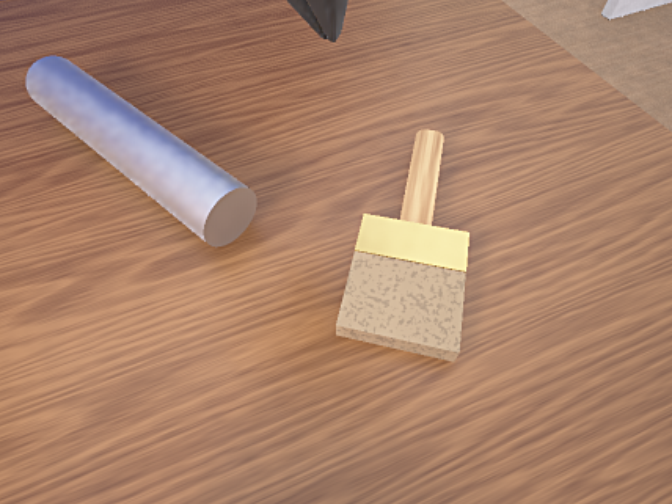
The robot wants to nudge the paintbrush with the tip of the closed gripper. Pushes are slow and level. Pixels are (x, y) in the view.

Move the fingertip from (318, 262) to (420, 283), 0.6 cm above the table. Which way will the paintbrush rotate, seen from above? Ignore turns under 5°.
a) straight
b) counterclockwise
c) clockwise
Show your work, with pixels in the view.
In the view, it goes mostly right.
The center of mass is at (411, 245).
The push's line passes below the center of mass.
Pushing right, below the center of mass, turns it counterclockwise.
Answer: b
